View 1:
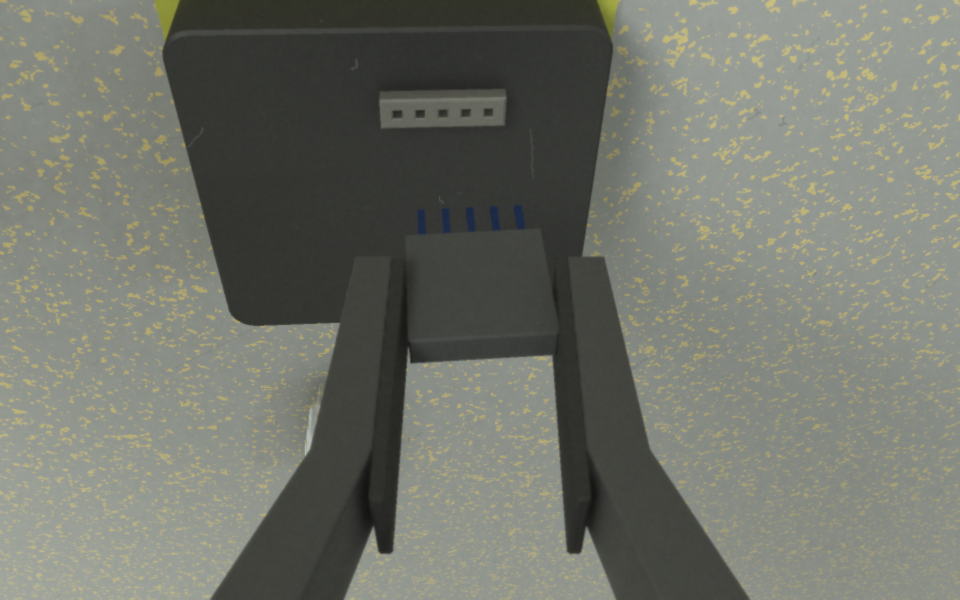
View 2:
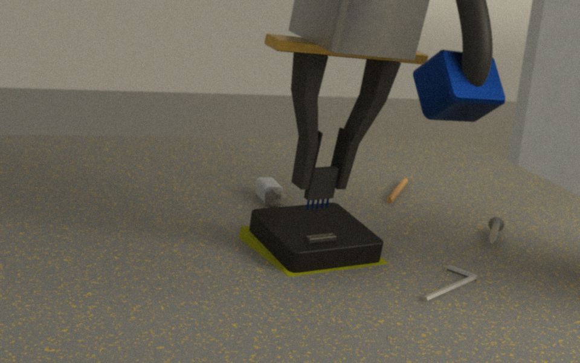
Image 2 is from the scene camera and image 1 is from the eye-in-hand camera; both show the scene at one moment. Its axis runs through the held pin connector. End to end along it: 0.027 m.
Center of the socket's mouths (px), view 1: (443, 114)
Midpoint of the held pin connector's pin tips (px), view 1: (469, 210)
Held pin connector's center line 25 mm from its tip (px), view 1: (483, 339)
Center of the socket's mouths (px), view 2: (321, 235)
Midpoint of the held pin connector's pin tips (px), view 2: (316, 208)
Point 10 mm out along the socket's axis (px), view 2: (324, 221)
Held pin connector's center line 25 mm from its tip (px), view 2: (323, 170)
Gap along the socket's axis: 16.2 mm
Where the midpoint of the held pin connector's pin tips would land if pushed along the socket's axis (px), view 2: (312, 232)
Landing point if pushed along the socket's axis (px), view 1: (462, 143)
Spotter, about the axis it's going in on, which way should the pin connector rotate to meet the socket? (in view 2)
Clockwise
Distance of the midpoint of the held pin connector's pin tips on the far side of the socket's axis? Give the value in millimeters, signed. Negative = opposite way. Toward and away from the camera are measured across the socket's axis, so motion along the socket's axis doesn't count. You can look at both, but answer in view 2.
2.9
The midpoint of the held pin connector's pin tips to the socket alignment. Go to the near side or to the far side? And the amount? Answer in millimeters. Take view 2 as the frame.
Near side, 2.9 mm
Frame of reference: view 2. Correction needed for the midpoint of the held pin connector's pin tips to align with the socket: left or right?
Right
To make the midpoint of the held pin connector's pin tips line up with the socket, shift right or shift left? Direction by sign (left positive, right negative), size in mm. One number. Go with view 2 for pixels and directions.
-5.5
